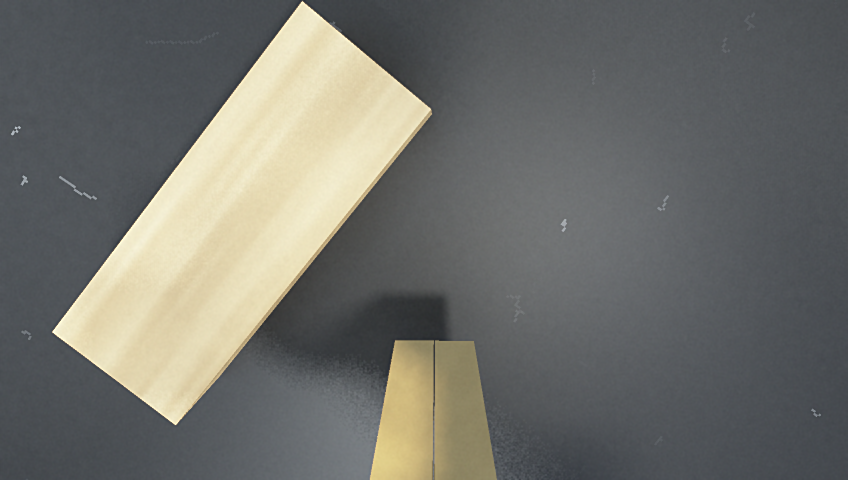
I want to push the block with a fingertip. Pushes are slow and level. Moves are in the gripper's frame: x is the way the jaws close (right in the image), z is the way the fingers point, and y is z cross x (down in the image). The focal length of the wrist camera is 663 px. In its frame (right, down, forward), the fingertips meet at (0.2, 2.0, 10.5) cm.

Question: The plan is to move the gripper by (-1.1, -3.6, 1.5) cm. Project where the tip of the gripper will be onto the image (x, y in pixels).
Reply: (361, 116)

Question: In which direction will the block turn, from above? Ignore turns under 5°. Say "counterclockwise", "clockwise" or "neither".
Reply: counterclockwise
